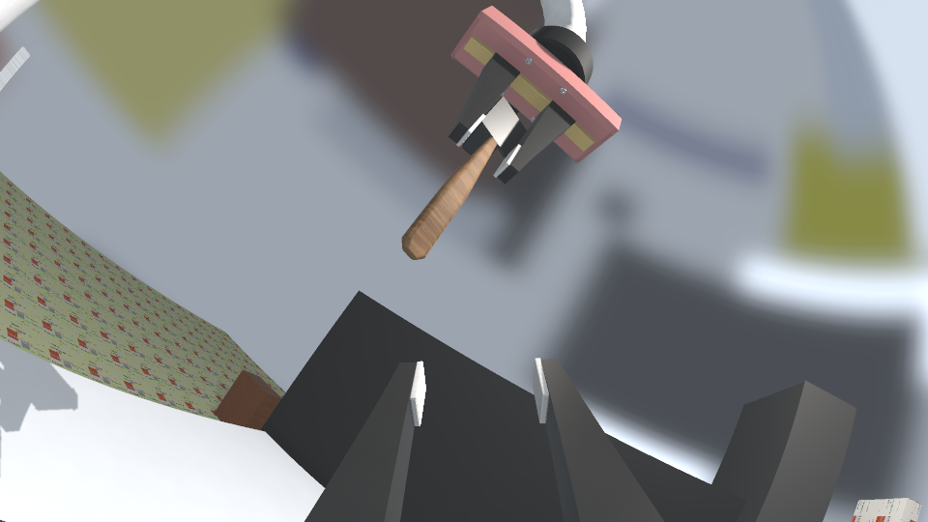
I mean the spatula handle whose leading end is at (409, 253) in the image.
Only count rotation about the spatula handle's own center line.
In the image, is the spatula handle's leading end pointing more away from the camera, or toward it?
Toward

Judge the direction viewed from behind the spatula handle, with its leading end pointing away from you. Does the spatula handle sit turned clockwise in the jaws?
No
